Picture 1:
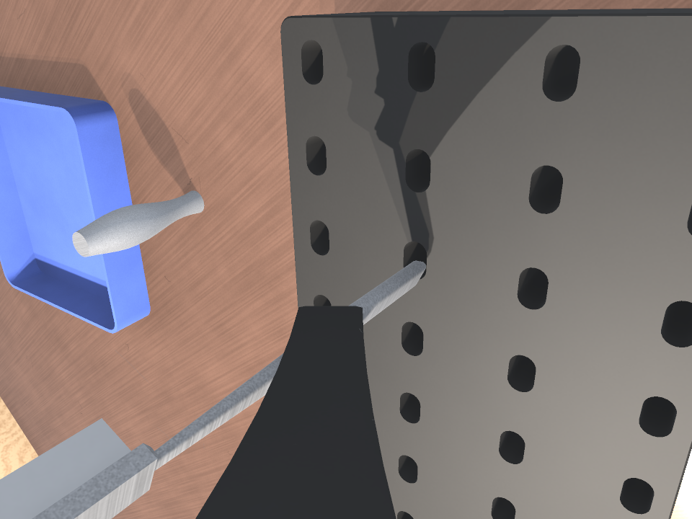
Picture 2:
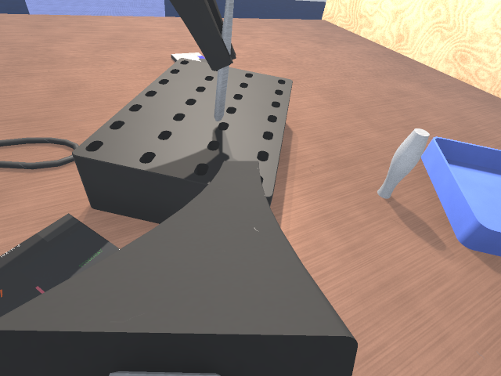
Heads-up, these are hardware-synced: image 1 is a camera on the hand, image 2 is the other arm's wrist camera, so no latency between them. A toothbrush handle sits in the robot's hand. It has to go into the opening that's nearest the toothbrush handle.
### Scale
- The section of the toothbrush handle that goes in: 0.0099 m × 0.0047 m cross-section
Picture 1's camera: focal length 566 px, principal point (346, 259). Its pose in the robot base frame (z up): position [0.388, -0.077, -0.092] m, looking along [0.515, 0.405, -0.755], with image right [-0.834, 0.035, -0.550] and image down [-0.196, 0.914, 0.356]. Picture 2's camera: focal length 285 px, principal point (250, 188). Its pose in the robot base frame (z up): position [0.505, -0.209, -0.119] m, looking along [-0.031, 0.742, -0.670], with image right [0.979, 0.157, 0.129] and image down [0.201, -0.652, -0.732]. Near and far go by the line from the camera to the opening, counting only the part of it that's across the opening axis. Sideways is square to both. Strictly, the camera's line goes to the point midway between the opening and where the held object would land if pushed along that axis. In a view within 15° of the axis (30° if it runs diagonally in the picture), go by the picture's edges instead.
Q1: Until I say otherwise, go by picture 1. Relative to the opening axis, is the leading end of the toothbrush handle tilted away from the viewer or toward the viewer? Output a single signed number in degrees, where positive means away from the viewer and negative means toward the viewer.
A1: -1
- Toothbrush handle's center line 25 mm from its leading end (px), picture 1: (378, 299)
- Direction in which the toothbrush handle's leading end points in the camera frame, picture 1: [0.58, -0.34, 0.74]
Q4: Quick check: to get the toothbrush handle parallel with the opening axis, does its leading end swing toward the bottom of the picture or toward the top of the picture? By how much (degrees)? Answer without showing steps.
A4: 2° up
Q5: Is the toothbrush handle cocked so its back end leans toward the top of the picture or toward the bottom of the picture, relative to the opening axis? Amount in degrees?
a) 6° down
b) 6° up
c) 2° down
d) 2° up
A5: d
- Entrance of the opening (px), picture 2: (223, 126)
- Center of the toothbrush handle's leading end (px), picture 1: (420, 269)
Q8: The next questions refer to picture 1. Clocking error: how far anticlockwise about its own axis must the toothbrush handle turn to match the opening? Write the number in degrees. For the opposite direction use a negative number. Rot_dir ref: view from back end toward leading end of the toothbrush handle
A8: 25
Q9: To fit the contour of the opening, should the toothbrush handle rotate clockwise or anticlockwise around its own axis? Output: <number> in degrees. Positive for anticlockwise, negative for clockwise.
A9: 25
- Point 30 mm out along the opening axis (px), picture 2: (225, 92)
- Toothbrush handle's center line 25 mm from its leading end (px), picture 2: (221, 91)
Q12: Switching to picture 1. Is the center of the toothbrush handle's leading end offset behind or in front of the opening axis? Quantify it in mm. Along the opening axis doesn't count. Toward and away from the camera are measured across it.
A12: 3.0 mm in front
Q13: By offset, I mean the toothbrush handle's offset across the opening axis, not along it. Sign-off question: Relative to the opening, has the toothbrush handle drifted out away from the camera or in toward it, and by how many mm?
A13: In toward the camera, 3.0 mm
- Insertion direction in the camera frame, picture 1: [0.55, -0.36, 0.76]
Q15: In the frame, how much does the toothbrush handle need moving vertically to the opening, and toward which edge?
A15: 3.2 mm, toward the top edge
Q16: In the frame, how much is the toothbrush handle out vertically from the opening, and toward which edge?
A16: 3.2 mm, toward the bottom edge
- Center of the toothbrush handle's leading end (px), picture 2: (218, 120)
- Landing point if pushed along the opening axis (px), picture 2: (218, 125)
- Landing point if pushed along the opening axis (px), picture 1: (426, 263)
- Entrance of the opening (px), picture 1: (414, 260)
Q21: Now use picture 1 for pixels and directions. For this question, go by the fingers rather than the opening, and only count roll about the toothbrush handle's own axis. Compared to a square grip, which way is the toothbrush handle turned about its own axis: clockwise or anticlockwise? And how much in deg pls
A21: 25° clockwise
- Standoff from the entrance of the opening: 4.9 mm
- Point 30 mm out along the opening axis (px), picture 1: (367, 297)
